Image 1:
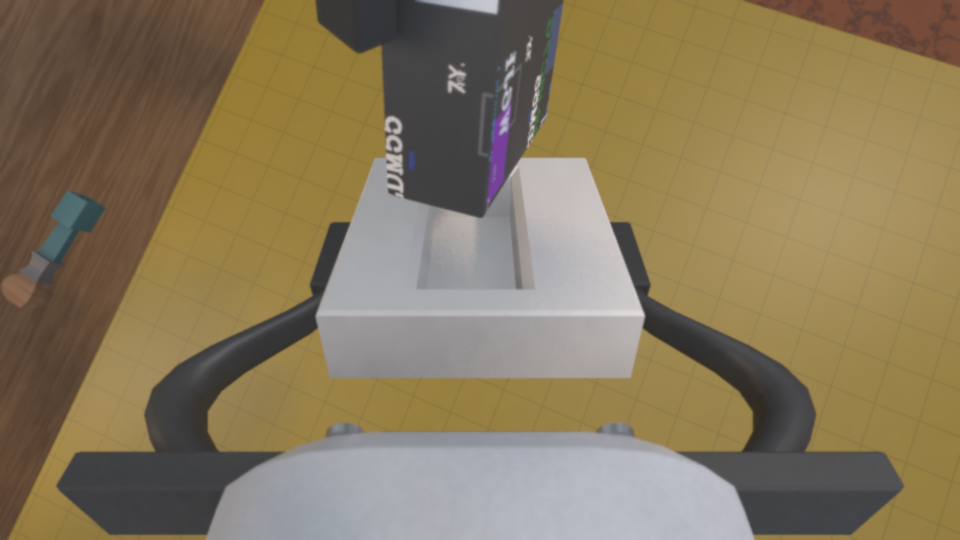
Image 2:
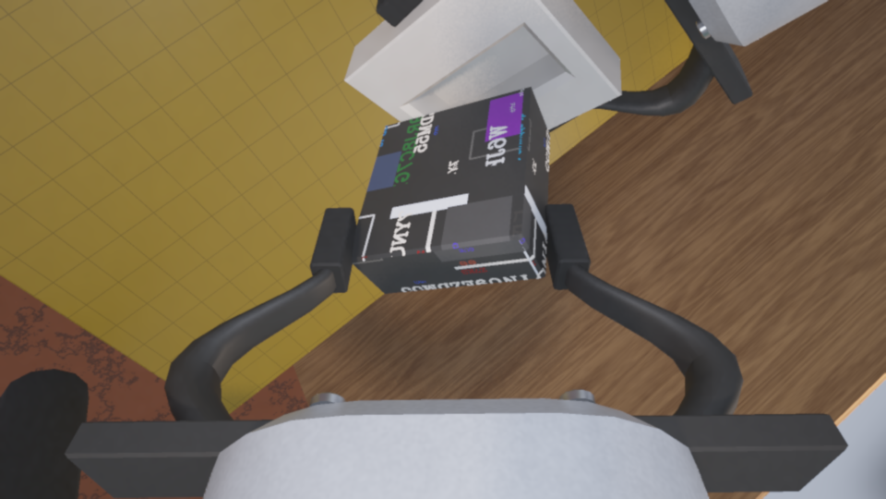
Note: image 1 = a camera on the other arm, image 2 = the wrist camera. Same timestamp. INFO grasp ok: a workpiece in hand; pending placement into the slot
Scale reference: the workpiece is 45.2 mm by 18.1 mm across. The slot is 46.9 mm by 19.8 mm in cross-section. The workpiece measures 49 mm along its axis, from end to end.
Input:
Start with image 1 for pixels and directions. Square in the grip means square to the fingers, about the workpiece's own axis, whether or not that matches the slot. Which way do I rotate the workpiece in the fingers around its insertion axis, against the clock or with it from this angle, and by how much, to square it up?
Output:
With the clock, 24°
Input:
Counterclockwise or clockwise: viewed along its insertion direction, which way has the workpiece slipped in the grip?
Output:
It has slipped counterclockwise in the grip.
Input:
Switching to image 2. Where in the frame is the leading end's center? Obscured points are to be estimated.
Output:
(466, 128)
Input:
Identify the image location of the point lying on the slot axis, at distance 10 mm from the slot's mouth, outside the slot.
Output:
(478, 118)
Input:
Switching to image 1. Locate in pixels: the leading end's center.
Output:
(477, 154)
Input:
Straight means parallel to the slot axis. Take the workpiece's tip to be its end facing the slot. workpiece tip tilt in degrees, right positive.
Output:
-4
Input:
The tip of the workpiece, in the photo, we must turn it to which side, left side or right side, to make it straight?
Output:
right
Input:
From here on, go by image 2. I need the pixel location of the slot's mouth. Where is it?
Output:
(481, 93)
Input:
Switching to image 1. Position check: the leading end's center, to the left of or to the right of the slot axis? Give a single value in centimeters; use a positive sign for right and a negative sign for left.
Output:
+0.1
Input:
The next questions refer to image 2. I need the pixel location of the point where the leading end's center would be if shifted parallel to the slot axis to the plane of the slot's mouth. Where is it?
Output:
(471, 95)
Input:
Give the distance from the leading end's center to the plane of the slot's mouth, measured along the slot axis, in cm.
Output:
1.3
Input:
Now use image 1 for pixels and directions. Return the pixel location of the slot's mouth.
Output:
(471, 216)
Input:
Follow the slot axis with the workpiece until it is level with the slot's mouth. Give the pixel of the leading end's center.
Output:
(477, 210)
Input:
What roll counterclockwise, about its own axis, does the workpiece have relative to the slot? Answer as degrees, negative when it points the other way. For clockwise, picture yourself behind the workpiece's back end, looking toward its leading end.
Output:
-19
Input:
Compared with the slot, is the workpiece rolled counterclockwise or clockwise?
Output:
Clockwise
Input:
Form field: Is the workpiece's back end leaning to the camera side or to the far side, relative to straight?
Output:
The back end leans 4° to the camera side.
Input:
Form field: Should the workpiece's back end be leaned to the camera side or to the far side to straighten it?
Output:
The back end should be leaned 4° to the far side.
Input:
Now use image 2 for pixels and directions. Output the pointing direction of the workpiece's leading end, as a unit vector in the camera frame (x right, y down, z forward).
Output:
[0.14, -0.82, 0.55]
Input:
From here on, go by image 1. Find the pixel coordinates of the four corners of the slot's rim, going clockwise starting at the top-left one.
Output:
(433, 169), (511, 169), (523, 282), (415, 282)
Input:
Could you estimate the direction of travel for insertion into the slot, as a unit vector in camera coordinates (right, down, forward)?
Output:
[0.00, 0.82, 0.57]
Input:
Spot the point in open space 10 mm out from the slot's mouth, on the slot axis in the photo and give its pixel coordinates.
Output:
(470, 175)
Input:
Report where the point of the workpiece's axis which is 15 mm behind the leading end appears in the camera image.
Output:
(482, 84)
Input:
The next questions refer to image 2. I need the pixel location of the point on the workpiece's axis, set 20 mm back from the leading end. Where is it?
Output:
(458, 179)
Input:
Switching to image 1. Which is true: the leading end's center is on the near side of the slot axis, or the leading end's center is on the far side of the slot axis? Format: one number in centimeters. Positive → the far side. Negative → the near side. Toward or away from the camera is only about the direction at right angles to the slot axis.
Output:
+0.3
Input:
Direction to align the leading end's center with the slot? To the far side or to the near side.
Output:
Near side
